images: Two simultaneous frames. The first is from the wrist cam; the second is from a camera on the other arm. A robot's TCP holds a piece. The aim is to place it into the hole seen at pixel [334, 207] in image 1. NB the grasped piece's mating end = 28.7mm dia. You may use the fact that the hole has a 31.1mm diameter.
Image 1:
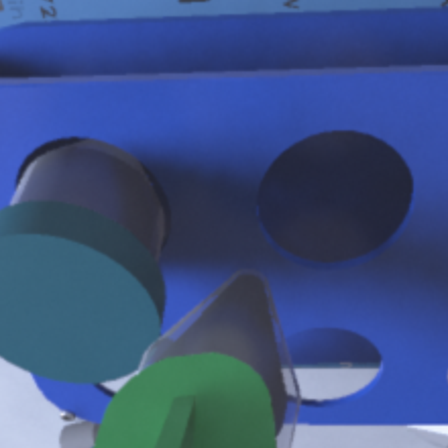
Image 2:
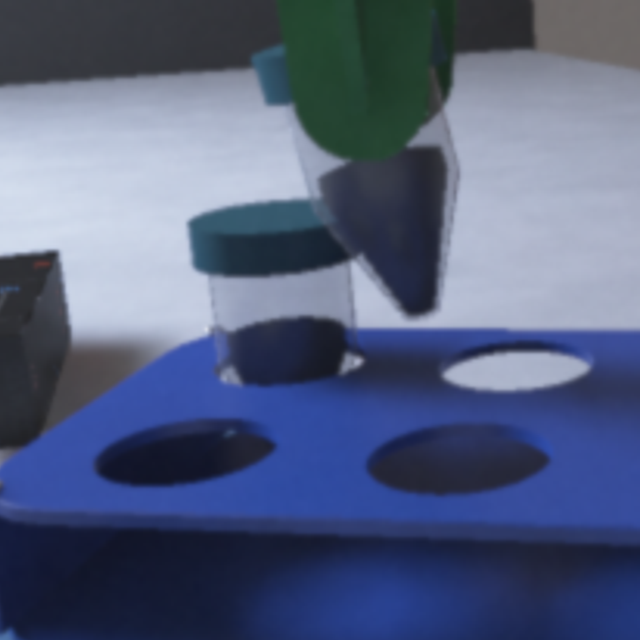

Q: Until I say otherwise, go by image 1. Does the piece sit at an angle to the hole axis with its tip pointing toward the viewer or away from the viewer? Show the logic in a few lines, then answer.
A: Tip at [250, 282]
10 mm back along its center line: [239, 320]
If it were straight, that would be at [248, 317]
The difference has a component of 3.0 px away from the viewer
At about 3.92 px/mm, that's 3.0 / 3.92 = 0.8 mm
Its rear end leans asin(0.8 / 10) = 5° that way, so its tip points toward the viewer
Answer: Toward
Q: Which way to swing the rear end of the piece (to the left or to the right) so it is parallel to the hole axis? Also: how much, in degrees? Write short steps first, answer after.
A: Tip at [250, 282]
10 mm back along its center line: [239, 320]
If it were straight, that would be at [248, 317]
The difference has a component of 9.2 px to the left
At about 5.29 px/mm, that's 9.2 / 5.29 = 1.7 mm
Its rear end leans asin(1.7 / 10) = 10° that way, so its tip points to the right
Answer: Right, 10°
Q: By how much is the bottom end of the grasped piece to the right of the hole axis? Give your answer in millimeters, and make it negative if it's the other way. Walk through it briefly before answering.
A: Tip at [250, 282], hole at [334, 207]
Gap along the axis ≈ 12.6 mm
Pushed straight in, it lands at [252, 242]
Its miss has a component of 81.7 px to the left
Scale that way ≈ 4.91 px/mm
Offset = 81.7 / 4.91 = 16.6 mm
Answer: -16.6
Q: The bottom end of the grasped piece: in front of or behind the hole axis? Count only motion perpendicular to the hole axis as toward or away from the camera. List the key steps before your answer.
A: Image 1: tip at [250, 282], hole at [334, 207]
Image 2: tip at [422, 314], hole at [516, 363]
Let g be the gap along the axis, d the offset away from image 1's camera, and s the offset to the right in image 1
s ≈ -16.6 mm
In image 1 it looks 11.8 mm out along the axis: 0.56 g + 0.82 d + 0.1 s = 11.8
In image 2 it looks 10.6 mm out along the axis: 0.95 g - 0.31 d - 0.06 s = 10.6
Solving: g = 12.6 mm, d = 7.8 mm
Answer: Behind
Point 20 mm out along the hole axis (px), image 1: [339, 273]
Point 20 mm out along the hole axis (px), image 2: [510, 267]
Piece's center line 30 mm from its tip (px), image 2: [381, 167]
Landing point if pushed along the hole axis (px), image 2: [426, 375]
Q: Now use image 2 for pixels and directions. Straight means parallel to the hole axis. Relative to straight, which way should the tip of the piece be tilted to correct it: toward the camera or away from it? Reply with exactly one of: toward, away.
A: toward
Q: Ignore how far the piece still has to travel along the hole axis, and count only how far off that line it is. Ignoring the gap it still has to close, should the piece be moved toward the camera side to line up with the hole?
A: No
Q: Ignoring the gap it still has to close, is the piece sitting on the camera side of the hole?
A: Yes
